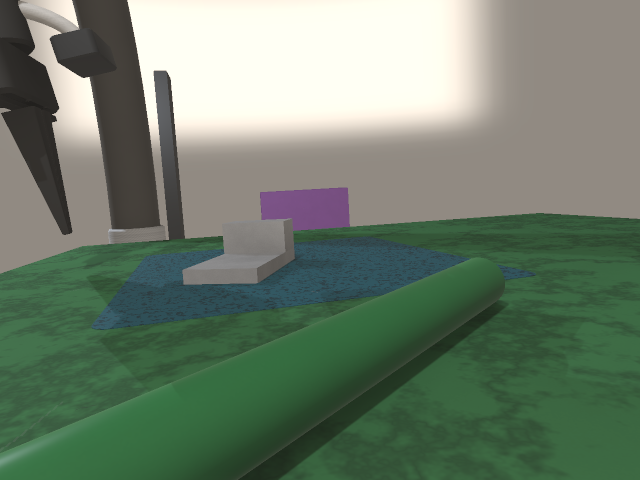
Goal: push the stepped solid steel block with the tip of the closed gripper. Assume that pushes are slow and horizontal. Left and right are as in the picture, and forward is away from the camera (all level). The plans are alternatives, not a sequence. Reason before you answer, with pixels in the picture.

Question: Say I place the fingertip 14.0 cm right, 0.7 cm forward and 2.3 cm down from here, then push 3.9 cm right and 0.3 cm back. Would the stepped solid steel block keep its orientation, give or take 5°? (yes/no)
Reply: Center of mass: [251, 251]
Path: [217, 248] to [256, 247]
Looking along the push, its line passes 3.4 cm left of the center of mass.
Pushing on the left turns it clockwise.
Answer: no

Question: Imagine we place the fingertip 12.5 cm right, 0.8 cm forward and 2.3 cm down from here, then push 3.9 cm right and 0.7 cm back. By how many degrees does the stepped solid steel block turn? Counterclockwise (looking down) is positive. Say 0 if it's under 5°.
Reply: Center of mass: [251, 251]
Path: [202, 249] to [240, 248]
Looking along the push, its line passes 2.7 cm left of the center of mass.
Pushing on the left turns it clockwise.
Answer: -8

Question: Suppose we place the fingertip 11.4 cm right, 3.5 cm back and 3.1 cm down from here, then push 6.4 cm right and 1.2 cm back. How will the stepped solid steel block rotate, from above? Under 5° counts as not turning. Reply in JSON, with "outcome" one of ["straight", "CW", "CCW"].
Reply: Center of mass: [251, 251]
Path: [178, 265] to [248, 263]
Looking along the push, its line passes 1.7 cm right of the center of mass.
Pushing on the right turns it counterclockwise.
Answer: {"outcome": "CCW"}

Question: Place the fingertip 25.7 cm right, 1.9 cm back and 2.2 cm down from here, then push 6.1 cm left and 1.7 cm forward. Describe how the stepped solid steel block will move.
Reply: Center of mass: [251, 251]
Path: [338, 244] to [273, 245]
Looking along the push, its line passes 3.2 cm right of the center of mass.
Pushing on the right turns it counterclockwise.
Answer: It slides, and turns counterclockwise by about 20° (seen from above).

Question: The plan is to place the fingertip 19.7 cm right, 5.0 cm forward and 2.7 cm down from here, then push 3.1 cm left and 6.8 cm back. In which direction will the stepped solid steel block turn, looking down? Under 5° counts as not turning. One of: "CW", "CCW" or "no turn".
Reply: Center of mass: [251, 251]
Path: [279, 244] to [239, 254]
Looking along the push, its line passes 1.7 cm right of the center of mass.
Pushing on the right turns it counterclockwise.
Answer: CCW
